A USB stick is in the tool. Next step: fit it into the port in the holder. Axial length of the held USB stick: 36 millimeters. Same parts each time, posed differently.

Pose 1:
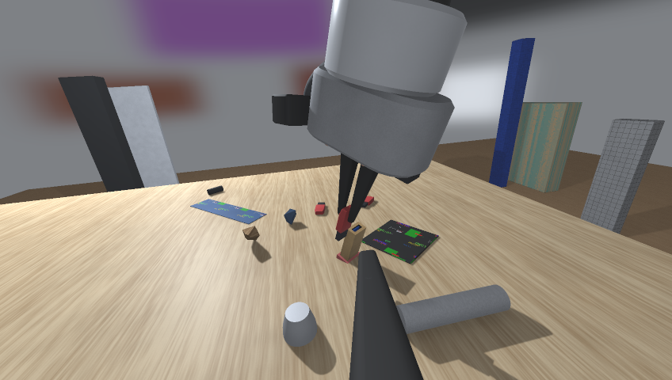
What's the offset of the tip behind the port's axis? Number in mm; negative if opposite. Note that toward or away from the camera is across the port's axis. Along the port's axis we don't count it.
-20.3
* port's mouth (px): (356, 228)
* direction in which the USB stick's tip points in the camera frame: [-0.17, 0.82, 0.54]
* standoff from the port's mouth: 0.2 mm

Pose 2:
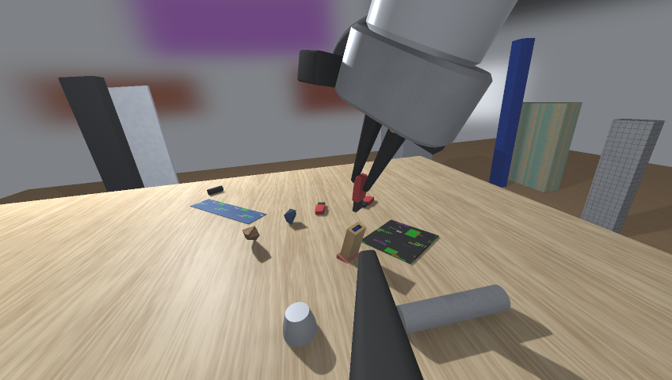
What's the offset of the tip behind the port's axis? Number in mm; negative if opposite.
-1.6
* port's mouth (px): (356, 228)
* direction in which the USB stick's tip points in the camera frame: [-0.07, 0.88, 0.47]
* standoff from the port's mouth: 24.5 mm

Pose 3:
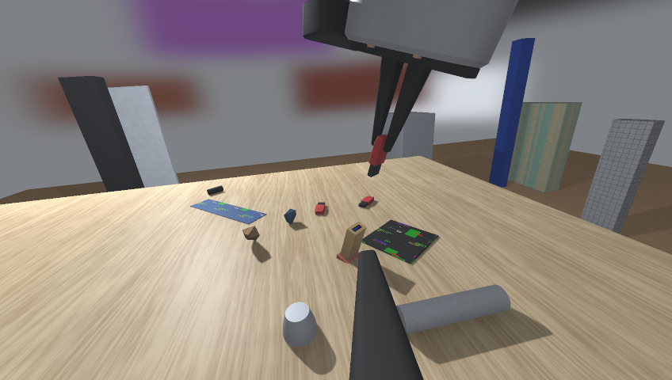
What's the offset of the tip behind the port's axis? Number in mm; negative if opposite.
0.0
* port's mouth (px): (356, 228)
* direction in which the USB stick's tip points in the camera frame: [-0.17, 0.82, 0.54]
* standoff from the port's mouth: 65.1 mm

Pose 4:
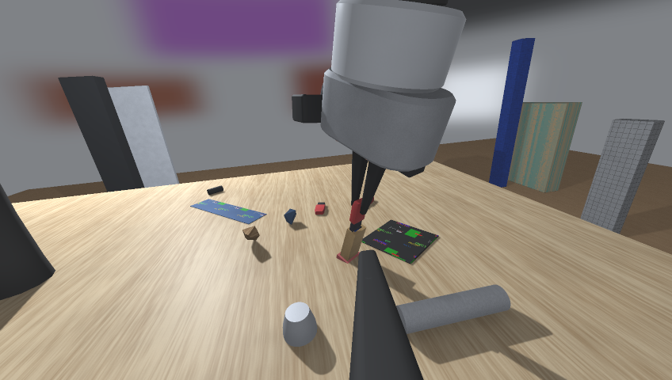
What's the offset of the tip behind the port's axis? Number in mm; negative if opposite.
-3.1
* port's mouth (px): (356, 228)
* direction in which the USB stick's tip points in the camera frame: [-0.10, 0.81, 0.58]
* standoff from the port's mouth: 1.3 mm

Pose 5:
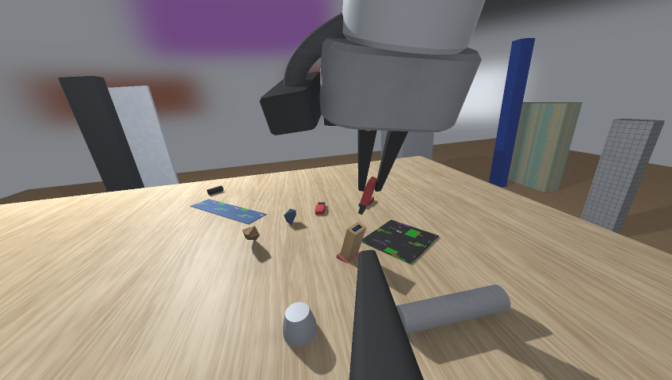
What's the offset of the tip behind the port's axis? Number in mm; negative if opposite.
-1.9
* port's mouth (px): (356, 228)
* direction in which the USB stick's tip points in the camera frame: [-0.21, 0.82, 0.53]
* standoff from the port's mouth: 24.3 mm

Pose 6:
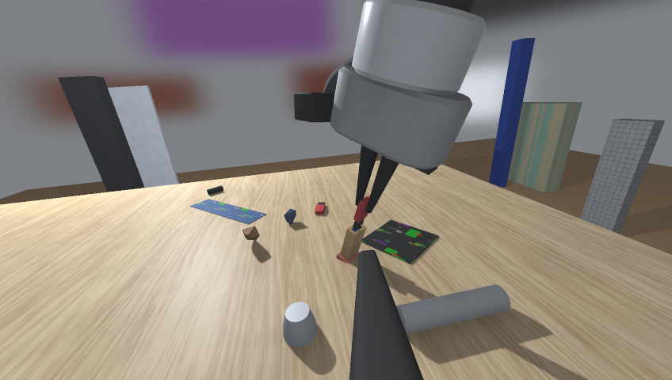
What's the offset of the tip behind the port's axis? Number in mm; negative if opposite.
1.9
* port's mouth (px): (356, 228)
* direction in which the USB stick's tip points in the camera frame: [-0.16, 0.76, 0.63]
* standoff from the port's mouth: 1.8 mm

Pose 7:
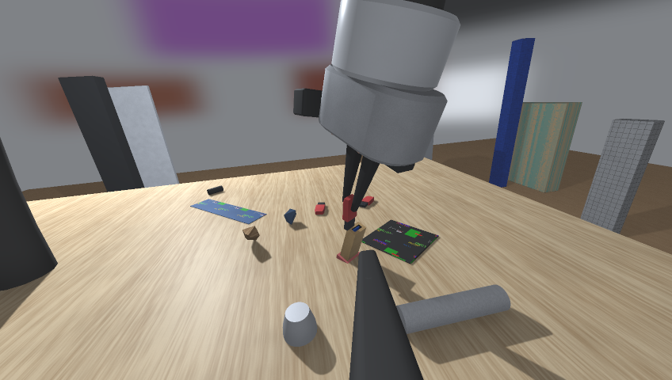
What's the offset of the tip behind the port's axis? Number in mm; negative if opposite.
-3.3
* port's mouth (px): (356, 228)
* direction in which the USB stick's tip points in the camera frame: [0.00, 0.87, 0.50]
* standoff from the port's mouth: 0.9 mm

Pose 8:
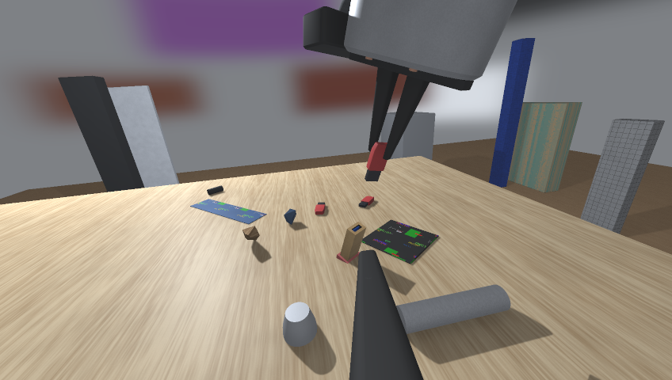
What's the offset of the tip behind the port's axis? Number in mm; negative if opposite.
2.2
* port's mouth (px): (356, 228)
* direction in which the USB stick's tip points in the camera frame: [-0.19, 0.82, 0.55]
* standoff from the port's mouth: 58.0 mm
